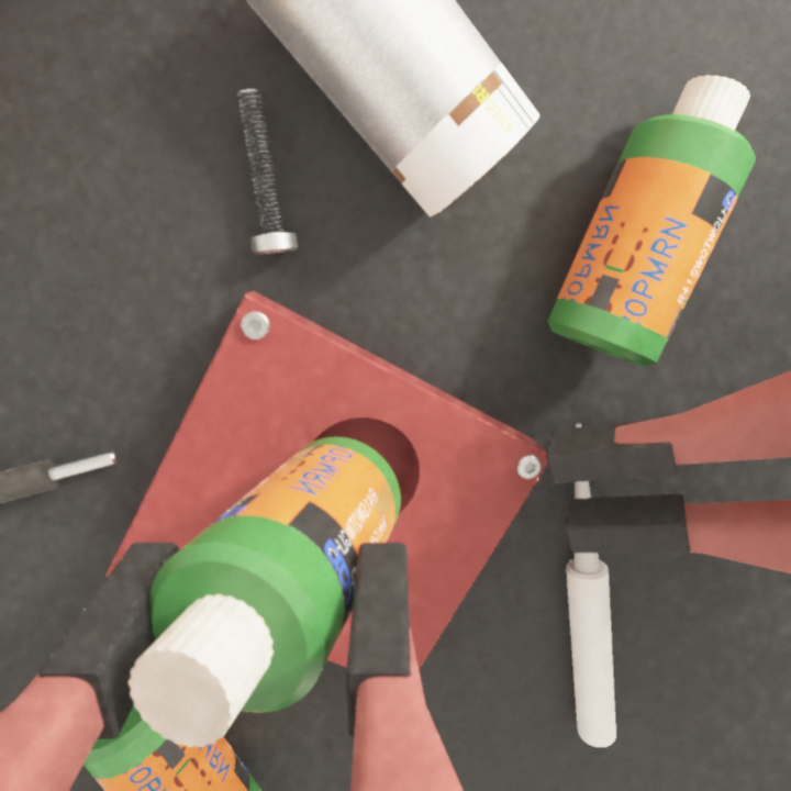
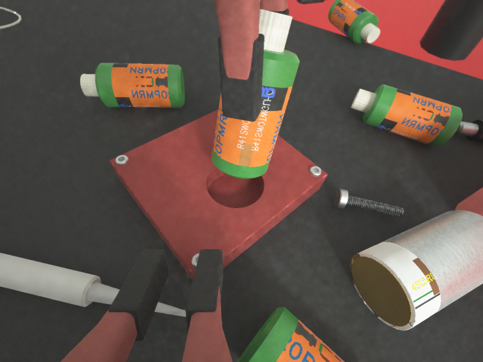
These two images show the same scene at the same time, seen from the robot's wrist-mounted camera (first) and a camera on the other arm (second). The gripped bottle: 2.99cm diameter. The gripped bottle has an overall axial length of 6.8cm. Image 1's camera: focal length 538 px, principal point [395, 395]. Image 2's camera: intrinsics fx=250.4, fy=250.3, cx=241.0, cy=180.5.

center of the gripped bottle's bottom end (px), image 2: [239, 164]
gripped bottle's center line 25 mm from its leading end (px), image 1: [305, 539]
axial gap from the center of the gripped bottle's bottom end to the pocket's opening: 9.9 mm
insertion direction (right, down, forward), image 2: [-0.08, 0.59, 0.80]
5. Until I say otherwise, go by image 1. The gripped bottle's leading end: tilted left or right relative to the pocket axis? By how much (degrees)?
right, 20°
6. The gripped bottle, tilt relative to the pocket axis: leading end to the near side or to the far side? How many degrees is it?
far side, 2°
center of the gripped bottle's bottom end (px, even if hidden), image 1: [344, 491]
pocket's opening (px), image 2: [235, 182]
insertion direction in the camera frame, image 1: [-0.12, -0.24, 0.96]
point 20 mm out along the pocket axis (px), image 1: [366, 506]
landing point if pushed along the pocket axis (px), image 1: [342, 476]
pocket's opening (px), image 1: [361, 474]
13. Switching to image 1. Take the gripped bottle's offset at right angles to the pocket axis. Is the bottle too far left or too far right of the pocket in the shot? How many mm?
Left, 5.0 mm
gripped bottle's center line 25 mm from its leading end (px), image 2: [249, 120]
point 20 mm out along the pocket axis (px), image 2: [237, 158]
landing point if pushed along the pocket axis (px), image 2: [237, 176]
